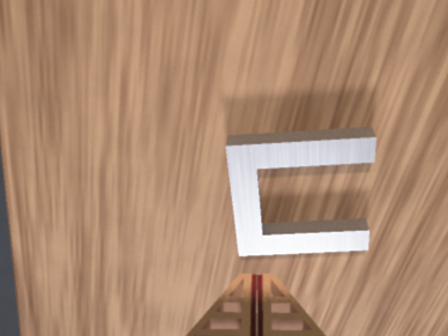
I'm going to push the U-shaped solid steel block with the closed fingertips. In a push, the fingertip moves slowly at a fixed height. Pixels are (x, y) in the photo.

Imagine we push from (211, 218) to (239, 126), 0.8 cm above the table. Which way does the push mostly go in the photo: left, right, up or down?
up

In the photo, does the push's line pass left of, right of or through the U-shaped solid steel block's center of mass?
Left of it

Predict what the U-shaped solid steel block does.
It slides, and turns clockwise by about 10° (seen from above).
